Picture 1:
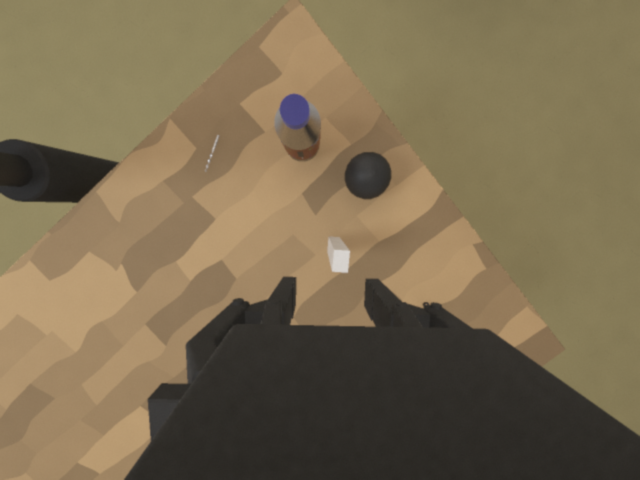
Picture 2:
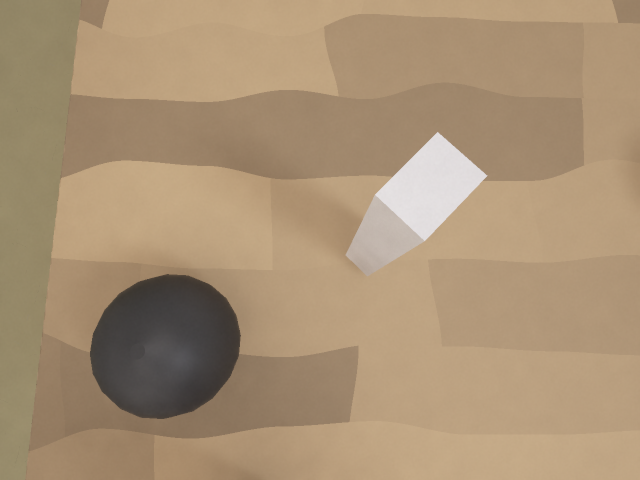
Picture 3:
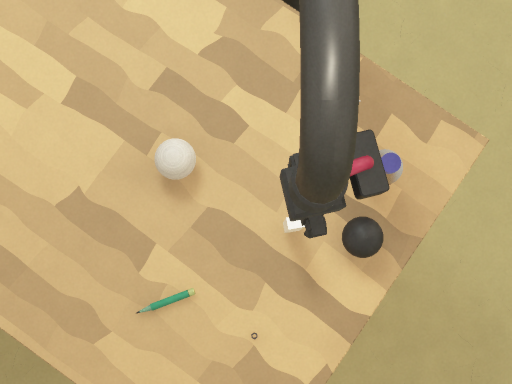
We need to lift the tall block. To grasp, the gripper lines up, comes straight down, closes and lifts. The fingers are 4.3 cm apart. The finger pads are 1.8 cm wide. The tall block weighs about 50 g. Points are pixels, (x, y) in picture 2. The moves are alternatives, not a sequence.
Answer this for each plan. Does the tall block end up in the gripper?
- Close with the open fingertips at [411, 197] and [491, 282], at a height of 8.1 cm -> No
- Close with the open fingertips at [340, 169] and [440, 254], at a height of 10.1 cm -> Yes
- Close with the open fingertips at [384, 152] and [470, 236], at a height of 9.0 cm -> Yes
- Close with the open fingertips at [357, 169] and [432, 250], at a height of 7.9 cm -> Yes
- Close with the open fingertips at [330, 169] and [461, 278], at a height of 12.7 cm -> No
